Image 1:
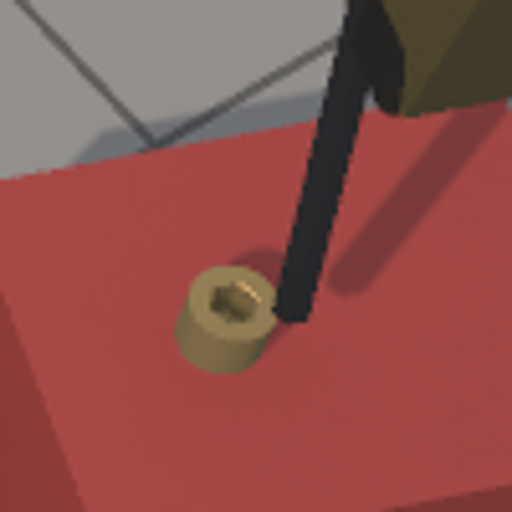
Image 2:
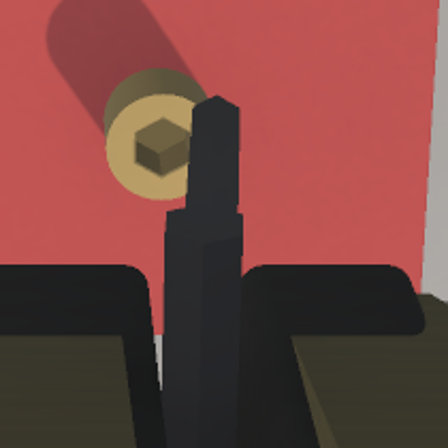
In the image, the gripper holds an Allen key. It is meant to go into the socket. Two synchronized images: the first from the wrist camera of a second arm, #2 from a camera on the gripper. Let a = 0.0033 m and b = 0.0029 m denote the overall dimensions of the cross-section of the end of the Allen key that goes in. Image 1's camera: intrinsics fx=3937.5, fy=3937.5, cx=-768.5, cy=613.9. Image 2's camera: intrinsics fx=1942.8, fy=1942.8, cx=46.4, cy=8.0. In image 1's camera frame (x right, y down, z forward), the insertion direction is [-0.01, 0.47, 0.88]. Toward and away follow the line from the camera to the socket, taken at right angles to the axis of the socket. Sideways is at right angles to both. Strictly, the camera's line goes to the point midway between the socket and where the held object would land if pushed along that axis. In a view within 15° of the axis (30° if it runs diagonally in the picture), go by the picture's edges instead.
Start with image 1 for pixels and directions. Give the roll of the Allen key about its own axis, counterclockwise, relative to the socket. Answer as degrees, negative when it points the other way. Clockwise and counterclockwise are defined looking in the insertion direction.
0
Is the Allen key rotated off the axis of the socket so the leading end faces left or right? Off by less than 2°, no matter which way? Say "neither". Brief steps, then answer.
Leading end at [291, 310]
20 mm back along its center line: [333, 144]
If it were straight, that would be at [359, 162]
The difference has a component of 31.3 px left
At about 13.99 px/mm, that's 31.3 / 13.99 = 2.2 mm
Its rear end leans asin(2.2 / 20) = 6° that way, so its leading end points right
Answer: right
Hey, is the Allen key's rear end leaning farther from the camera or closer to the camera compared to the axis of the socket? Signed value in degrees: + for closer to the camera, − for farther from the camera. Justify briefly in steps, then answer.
If it were straight, the Allen key would be seen about 36° from end-on
It's seen about 38° from end-on
Its rear end leans 38 - 36 = 2° farther from the camera, so its leading end points closer to the camera
Answer: -2
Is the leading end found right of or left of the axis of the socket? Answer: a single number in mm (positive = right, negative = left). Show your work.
Leading end at [291, 310], socket at [234, 303]
Gap along the axis ≈ 2.6 mm
Pushed straight in, it lands at [283, 328]
Its miss has a component of 55.0 px right
Scale that way ≈ 13.06 px/mm
Offset = 55.0 / 13.06 = 4.2 mm
Answer: 4.2
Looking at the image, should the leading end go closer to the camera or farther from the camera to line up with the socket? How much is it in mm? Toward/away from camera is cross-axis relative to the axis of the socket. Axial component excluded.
farther, 0.5 mm
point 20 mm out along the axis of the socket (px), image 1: [298, 156]
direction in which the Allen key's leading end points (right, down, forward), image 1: [0.07, 0.54, 0.84]
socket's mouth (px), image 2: [162, 147]
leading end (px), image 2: [216, 118]
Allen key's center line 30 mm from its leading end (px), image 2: [203, 382]
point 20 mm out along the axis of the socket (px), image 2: [184, 286]
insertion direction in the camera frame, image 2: [0.00, -0.30, 0.95]
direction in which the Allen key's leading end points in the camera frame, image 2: [0.10, -0.36, 0.93]
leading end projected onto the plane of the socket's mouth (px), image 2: [212, 103]
